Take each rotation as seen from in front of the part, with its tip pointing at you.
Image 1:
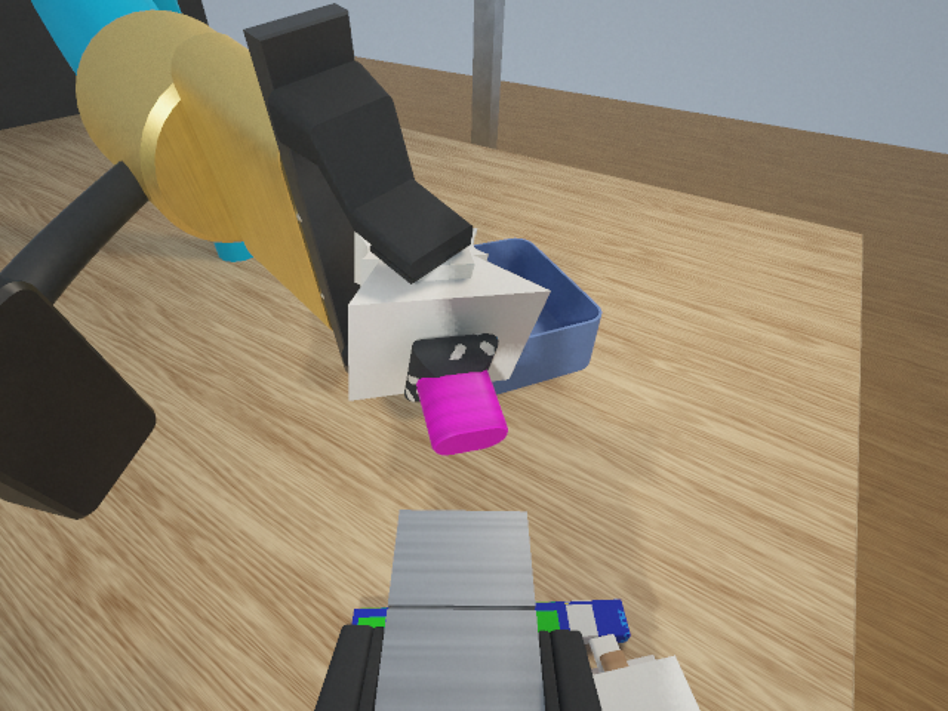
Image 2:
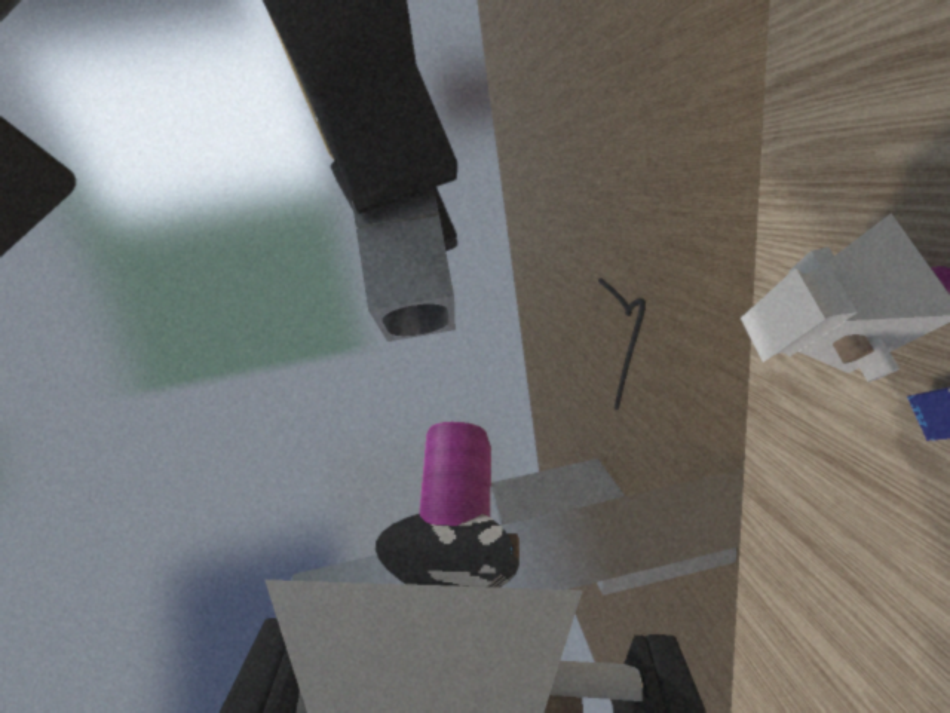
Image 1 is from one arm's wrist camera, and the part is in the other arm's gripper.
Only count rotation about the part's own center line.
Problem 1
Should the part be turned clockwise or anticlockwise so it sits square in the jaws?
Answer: anticlockwise
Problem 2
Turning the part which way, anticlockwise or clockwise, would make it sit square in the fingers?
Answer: anticlockwise
